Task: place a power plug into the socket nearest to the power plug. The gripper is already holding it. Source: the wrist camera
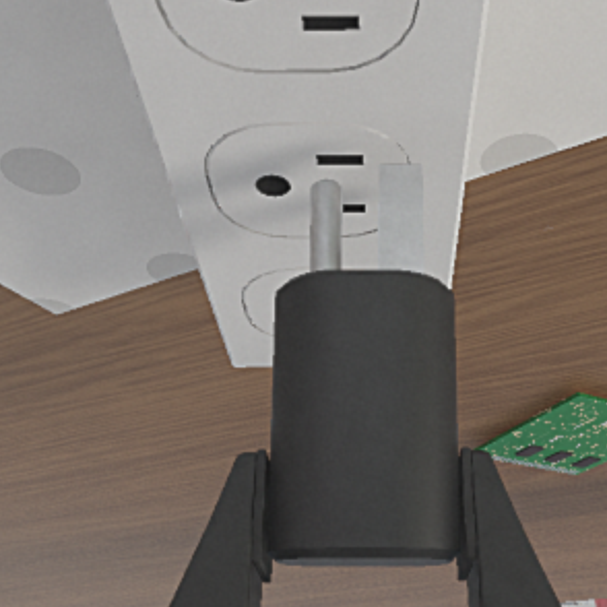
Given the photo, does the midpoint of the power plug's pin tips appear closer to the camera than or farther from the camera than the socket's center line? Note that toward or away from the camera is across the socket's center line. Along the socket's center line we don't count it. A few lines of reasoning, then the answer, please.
Tip at (365, 184), socket at (309, 185)
Gap along the axis ≈ 4.5 mm
Pushed straight in, it lands at (365, 161)
Its miss has a component of 25.4 px closer to the camera
Scale that way ≈ 3.97 px/mm
Offset = 25.4 / 3.97 = 6.4 mm
Answer: closer

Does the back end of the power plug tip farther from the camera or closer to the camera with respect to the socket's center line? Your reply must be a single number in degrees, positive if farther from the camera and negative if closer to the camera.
10

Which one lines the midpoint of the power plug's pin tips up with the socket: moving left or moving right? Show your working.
Tip at (365, 184), socket at (309, 185)
Gap along the axis ≈ 4.5 mm
Pushed straight in, it lands at (365, 161)
Its miss has a component of 55.2 px right
Scale that way ≈ 6.36 px/mm
Offset = 55.2 / 6.36 = 8.7 mm
Answer: left
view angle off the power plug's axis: 63 degrees
